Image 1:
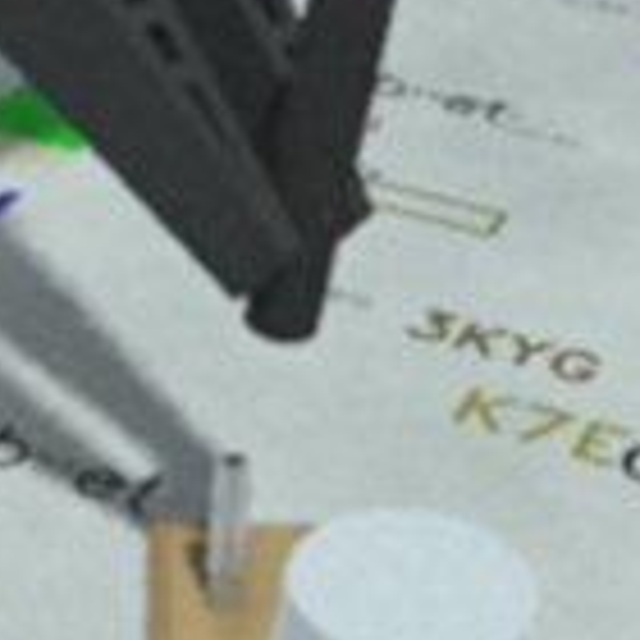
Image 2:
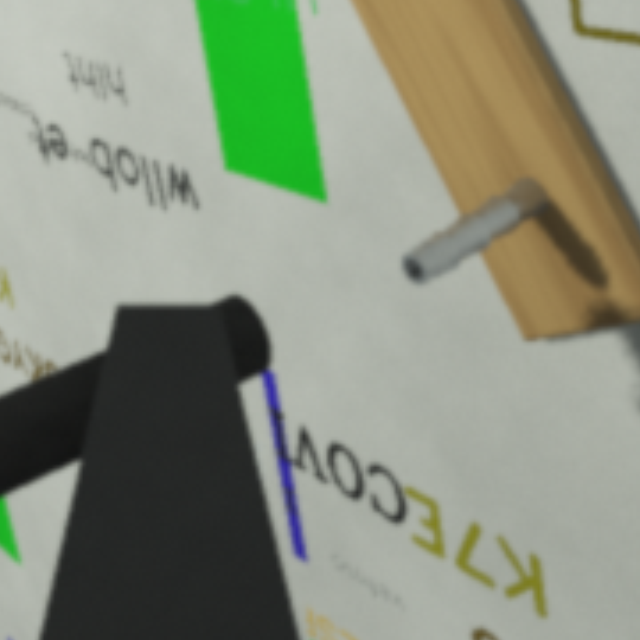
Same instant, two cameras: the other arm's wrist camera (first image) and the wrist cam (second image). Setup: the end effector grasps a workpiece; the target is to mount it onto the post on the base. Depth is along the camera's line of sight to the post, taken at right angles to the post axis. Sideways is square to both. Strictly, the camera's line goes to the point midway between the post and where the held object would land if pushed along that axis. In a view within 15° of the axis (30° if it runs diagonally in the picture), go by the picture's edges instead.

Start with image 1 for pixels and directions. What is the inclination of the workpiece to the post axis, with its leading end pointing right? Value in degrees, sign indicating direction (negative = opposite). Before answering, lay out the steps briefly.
Leading end at [280, 323]
30 mm back along its center line: [328, 101]
If it were straight, that would be at [299, 88]
The difference has a component of 29.7 px right
At about 8.97 px/mm, that's 29.7 / 8.97 = 3.3 mm
Its back end leans asin(3.3 / 30) = 6° that way, so its leading end points left
Answer: -6
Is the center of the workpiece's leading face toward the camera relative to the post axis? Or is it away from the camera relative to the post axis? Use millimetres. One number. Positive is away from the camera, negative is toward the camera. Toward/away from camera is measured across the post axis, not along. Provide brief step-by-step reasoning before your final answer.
Image 1: leading end at [280, 323], post at [233, 460]
Image 2: leading end at [249, 332], post at [413, 269]
Let g be the gap along the axis, d the offset away from image 1's camera, and s the offset to the right in image 1
s ≈ 4.7 mm
In image 1 it looks 17.0 mm out along the axis: 0.83 g + 0.56 d - 0.01 s = 17.0
In image 2 it looks -3.8 mm across the axis (down is positive): 0.97 d - 0.26 s = -3.8
Solving: g = 22.3 mm, d = -2.7 mm
Answer: -2.7
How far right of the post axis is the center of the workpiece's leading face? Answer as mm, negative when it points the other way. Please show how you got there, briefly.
Leading end at [280, 323], post at [233, 460]
Gap along the axis ≈ 22.4 mm
Pushed straight on, it lands at [268, 474]
Its miss has a component of 35.8 px right
Scale that way ≈ 7.65 px/mm
Offset = 35.8 / 7.65 = 4.7 mm
Answer: 4.7
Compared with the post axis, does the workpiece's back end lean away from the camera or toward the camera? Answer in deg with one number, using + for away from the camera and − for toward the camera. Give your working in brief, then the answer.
If it were straight, the workpiece would be seen about 60° from end-on
It's seen about 56° from end-on
Its back end leans 60 - 56 = 4° toward the camera, so its leading end points away from the camera
Answer: -4
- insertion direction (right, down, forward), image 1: [-0.04, 0.77, 0.64]
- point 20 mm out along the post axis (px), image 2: [297, 342]
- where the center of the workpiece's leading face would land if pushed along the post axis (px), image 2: [380, 253]
